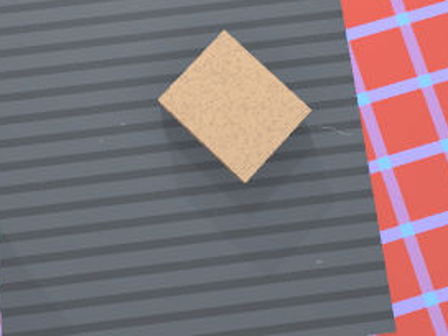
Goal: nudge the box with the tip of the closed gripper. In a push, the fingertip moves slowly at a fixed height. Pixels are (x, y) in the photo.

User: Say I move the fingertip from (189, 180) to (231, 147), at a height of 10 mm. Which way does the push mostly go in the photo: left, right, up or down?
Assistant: right

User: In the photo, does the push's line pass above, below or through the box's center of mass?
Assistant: Below it

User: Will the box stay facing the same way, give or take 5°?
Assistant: No.
